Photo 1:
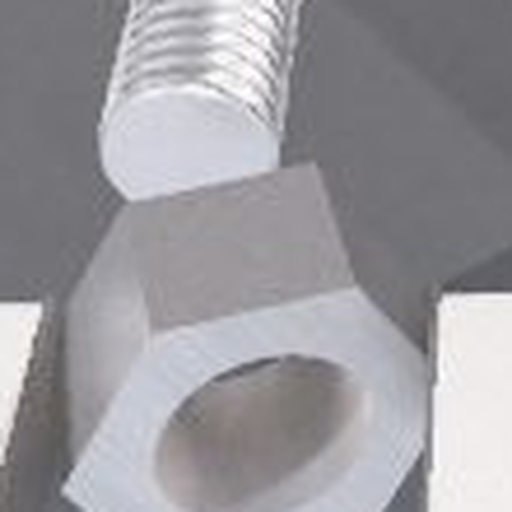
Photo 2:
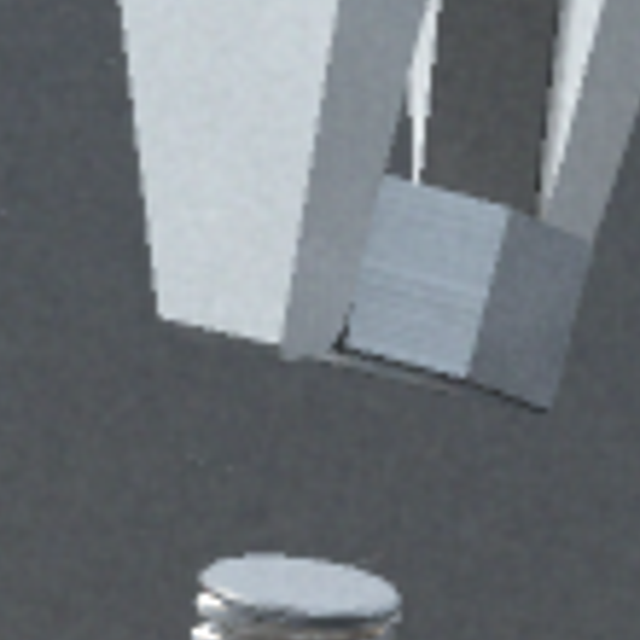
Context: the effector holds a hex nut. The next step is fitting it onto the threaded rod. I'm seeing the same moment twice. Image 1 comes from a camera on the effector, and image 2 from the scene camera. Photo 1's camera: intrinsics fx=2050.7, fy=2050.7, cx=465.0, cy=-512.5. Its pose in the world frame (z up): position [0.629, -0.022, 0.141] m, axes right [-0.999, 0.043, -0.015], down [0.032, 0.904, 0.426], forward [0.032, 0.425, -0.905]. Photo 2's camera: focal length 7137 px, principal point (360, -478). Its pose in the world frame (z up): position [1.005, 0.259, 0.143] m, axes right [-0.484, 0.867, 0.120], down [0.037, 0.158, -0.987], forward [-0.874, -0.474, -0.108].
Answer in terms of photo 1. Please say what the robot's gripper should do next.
Swing the hex nut's back end 17 degrees left and 4 degrees away from the camera, pivoting on its leading end. Move the hex nut 4.2 mm left and 1.0 mm away from the camera. Then guide it straight on.
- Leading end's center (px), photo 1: (230, 303)
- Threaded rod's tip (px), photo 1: (186, 157)
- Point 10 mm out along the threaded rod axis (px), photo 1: (163, 277)
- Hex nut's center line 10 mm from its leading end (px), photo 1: (263, 437)
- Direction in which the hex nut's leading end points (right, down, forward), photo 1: [-0.29, -0.39, 0.87]
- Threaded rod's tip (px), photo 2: (301, 582)
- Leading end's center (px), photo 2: (363, 365)
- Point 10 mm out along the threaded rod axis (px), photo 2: (322, 412)
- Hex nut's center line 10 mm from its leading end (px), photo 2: (407, 197)
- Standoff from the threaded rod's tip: 12.1 mm
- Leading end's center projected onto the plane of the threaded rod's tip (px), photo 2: (337, 570)
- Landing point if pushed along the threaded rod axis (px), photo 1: (252, 156)
